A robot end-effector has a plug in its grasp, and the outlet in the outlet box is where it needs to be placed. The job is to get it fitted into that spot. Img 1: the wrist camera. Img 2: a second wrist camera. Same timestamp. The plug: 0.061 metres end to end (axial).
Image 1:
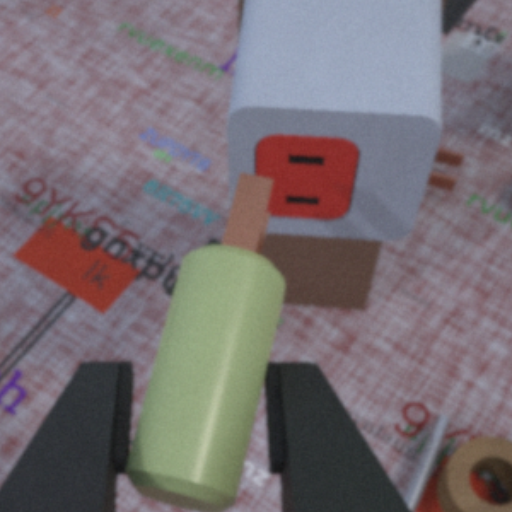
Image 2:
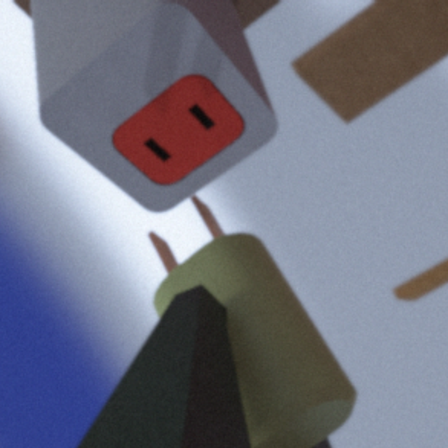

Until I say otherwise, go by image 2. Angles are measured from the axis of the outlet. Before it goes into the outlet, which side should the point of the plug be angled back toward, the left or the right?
It should be angled back toward the right.

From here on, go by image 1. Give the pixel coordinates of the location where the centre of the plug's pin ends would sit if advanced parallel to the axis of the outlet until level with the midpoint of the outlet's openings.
(262, 143)

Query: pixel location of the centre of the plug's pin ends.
(256, 193)

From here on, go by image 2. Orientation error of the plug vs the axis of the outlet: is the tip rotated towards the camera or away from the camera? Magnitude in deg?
towards, 2.0°

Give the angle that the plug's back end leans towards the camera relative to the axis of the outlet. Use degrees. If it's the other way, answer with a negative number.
-2.0

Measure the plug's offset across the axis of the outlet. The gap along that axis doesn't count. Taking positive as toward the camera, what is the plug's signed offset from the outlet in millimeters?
-13 mm

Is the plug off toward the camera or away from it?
away

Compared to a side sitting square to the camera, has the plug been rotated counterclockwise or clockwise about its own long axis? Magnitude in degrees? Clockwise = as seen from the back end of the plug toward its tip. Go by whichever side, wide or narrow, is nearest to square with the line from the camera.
counterclockwise, 15.1°

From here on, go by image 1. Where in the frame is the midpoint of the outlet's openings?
(304, 180)

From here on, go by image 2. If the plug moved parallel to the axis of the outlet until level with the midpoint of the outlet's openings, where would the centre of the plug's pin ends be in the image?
(169, 182)

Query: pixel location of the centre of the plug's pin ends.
(177, 219)

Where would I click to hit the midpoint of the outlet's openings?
(179, 133)

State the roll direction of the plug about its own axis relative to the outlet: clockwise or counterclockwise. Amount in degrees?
clockwise, 2.7°

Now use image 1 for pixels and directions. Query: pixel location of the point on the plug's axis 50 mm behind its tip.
(193, 439)

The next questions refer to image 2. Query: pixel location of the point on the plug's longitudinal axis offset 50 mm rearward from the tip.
(272, 390)

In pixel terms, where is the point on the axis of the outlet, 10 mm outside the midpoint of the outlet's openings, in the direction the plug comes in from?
(186, 163)

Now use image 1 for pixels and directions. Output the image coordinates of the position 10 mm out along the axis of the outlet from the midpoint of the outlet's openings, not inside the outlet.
(300, 219)

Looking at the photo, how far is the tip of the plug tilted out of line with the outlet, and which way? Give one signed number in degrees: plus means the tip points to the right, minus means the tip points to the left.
7.2°

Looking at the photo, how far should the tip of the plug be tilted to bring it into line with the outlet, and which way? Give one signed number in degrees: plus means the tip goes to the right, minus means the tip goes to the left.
-7.2°
